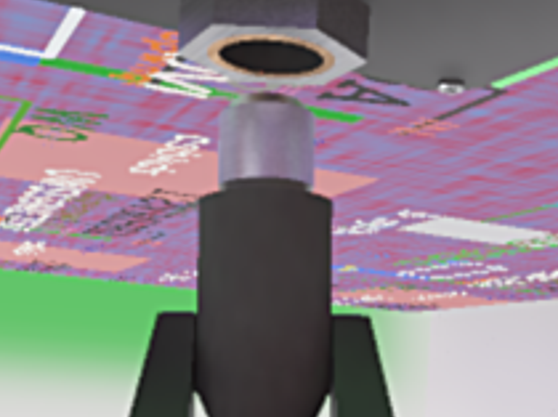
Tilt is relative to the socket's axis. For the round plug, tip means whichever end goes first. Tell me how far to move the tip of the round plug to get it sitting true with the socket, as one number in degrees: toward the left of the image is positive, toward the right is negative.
-3°
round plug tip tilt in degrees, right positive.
-3
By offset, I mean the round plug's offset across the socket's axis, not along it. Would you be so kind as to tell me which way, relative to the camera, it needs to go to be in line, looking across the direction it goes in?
Toward the camera
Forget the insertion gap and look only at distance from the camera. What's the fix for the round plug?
Move it toward the camera.
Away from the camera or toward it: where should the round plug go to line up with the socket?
Toward it
